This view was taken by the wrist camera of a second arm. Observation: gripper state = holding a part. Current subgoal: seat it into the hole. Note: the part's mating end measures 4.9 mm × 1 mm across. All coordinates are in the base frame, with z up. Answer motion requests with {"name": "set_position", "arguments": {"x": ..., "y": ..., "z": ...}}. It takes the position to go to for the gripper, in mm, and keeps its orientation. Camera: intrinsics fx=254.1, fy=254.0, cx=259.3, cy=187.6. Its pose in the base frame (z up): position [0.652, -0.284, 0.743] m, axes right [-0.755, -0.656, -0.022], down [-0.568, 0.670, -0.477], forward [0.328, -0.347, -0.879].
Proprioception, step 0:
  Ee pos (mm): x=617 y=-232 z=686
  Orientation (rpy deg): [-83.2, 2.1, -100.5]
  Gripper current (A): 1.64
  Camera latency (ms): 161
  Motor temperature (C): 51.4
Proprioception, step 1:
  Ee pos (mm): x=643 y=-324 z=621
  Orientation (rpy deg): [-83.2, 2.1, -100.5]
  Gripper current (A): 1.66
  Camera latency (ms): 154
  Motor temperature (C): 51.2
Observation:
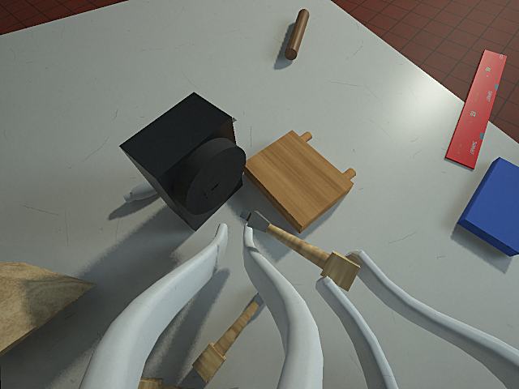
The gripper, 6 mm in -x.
{"name": "set_position", "arguments": {"x": 637, "y": -324, "z": 621}}
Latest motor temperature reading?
51.2 C
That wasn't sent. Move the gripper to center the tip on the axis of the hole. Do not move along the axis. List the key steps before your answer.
Now at x=643 y=-324 z=621
Move by x=0 y=-1 z=1
x: 643 + 0 = 643
y: -324 - 1 = -325
z: 621 + 1 = 622
Answer: {"name": "set_position", "arguments": {"x": 643, "y": -325, "z": 622}}
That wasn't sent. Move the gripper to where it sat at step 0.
{"name": "set_position", "arguments": {"x": 617, "y": -232, "z": 686}}
